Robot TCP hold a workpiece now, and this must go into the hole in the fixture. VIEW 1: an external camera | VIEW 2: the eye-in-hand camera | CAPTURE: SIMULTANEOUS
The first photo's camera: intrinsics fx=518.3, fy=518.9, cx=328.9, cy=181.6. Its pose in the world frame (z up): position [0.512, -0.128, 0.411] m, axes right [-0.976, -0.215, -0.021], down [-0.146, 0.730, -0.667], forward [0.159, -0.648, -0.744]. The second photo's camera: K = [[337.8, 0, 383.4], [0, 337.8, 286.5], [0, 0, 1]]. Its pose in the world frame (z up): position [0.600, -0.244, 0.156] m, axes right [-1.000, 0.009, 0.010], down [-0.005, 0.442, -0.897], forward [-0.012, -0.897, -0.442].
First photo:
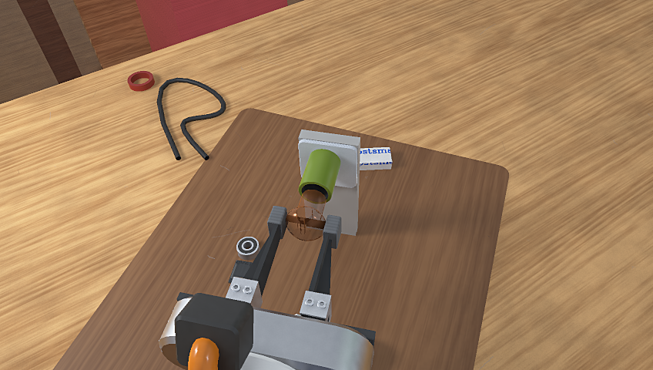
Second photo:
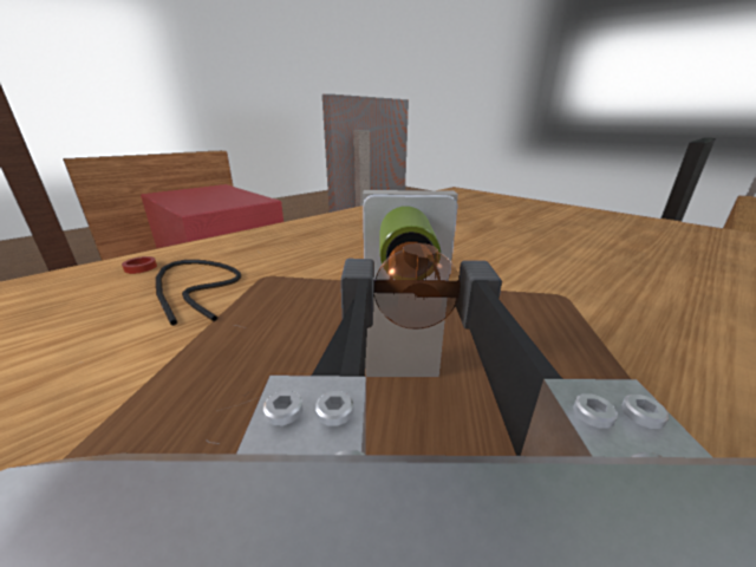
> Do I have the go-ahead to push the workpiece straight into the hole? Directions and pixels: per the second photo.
No. Shift the workpiece 0.05 cm right and 0.25 cm toward the camera. Then push it straight in.
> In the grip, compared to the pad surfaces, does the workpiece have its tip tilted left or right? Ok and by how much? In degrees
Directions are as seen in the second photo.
0°
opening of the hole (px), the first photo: (314, 193)
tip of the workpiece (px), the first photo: (314, 197)
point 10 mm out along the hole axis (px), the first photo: (311, 202)
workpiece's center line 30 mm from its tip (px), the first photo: (304, 227)
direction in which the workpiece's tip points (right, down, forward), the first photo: [0.22, -0.72, 0.66]
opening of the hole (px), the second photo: (410, 255)
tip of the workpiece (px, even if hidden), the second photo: (410, 263)
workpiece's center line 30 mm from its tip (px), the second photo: (417, 293)
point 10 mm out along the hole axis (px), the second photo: (412, 264)
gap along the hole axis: 0.25 cm
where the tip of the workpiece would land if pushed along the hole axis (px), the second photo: (410, 260)
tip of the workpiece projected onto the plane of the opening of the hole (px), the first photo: (315, 195)
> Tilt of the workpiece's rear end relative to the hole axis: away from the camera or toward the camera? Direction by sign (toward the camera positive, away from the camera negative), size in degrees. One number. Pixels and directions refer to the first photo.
1
